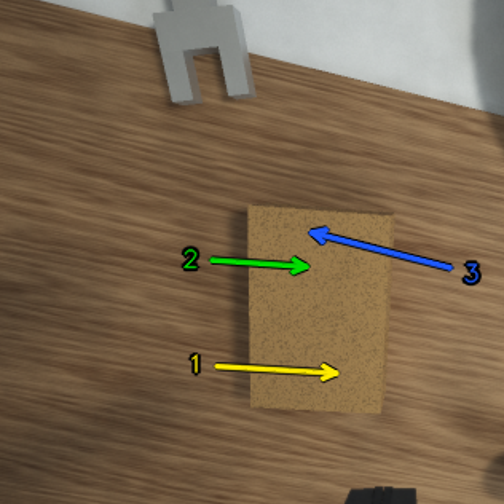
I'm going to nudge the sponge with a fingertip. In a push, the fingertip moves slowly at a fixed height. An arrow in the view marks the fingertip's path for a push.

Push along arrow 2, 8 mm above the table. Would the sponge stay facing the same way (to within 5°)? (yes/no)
no

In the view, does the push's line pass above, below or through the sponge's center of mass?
Above it

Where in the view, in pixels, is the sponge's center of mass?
[324, 308]

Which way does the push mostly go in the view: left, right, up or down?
right

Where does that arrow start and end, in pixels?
From [212, 260] to [305, 266]
